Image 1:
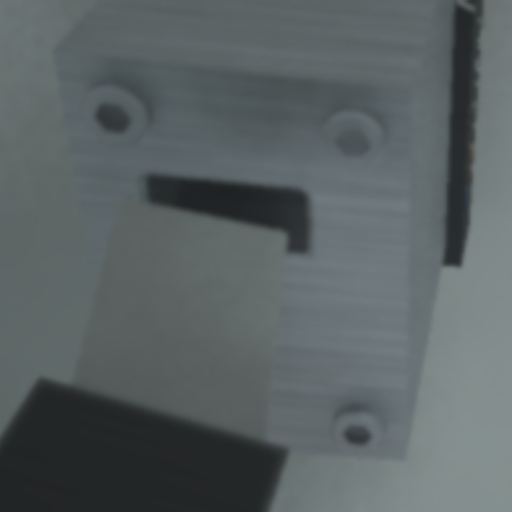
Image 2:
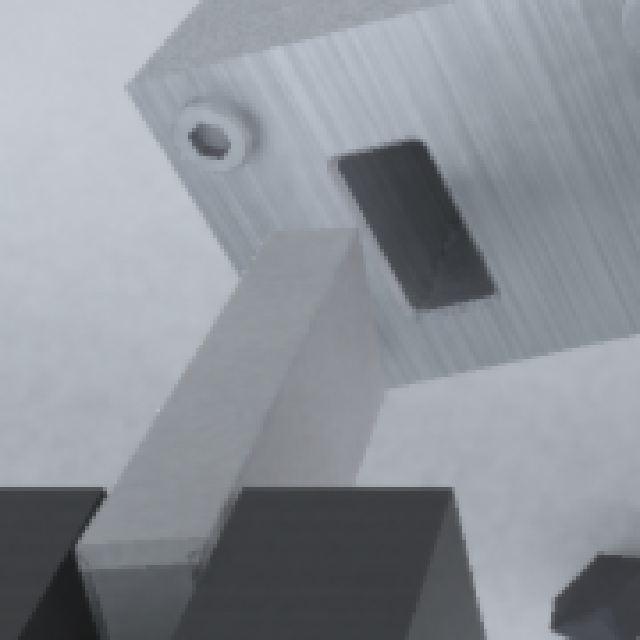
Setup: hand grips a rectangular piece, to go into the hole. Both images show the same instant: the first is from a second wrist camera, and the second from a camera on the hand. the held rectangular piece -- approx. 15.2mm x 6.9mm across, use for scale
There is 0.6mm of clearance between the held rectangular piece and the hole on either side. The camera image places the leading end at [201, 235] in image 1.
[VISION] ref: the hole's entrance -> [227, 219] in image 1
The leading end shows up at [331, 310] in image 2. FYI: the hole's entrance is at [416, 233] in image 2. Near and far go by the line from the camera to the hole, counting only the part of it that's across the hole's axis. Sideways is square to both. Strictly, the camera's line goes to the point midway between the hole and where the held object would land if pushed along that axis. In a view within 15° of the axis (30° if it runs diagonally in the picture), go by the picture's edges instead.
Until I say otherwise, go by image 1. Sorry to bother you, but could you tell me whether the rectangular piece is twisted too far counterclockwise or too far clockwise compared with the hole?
Clockwise
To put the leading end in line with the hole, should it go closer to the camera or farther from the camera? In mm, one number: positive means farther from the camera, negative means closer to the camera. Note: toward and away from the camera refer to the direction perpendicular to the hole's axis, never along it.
4.3
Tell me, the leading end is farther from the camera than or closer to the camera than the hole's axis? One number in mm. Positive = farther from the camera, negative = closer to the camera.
-4.3
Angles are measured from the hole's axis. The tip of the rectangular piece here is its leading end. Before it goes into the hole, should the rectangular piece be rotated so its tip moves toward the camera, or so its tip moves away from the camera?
It should be rotated so its tip moves away from the camera.
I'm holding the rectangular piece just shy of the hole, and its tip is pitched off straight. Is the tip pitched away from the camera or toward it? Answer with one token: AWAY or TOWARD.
TOWARD
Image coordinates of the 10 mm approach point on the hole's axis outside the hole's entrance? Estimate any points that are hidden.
[202, 271]
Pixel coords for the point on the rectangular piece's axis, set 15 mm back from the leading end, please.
[181, 348]
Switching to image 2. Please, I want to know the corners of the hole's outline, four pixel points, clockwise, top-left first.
[330, 163], [419, 142], [497, 299], [413, 317]
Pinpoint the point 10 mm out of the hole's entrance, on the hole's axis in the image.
[386, 299]
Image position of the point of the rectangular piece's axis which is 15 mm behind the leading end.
[289, 400]
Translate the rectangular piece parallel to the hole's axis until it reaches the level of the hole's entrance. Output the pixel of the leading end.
[366, 241]
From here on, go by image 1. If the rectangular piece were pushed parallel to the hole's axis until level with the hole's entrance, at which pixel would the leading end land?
[227, 181]
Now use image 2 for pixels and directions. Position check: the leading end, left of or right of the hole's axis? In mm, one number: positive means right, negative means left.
-3.4
